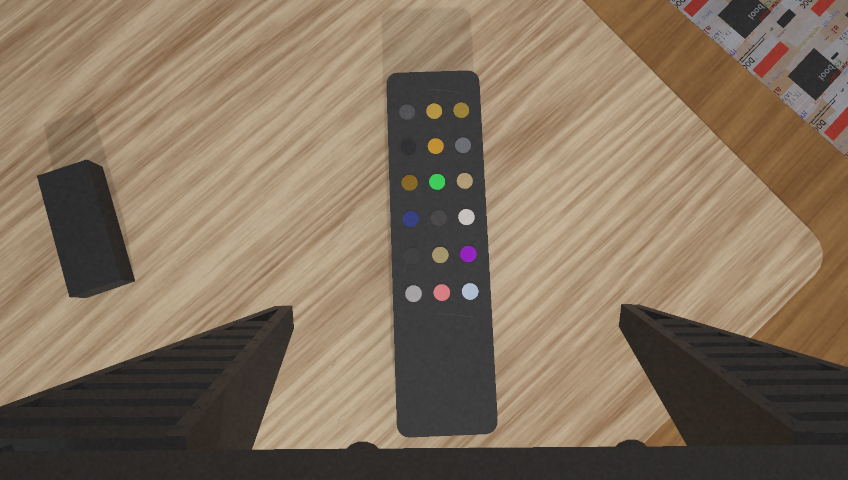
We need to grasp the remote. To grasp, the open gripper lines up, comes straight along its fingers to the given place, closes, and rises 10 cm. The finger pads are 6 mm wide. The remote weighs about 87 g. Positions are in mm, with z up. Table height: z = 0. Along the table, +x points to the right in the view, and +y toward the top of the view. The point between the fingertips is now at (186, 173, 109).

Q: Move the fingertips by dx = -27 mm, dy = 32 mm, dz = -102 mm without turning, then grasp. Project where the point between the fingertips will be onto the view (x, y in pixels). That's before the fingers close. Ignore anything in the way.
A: (380, 242)

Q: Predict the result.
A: A finger hits the remote on the way in.
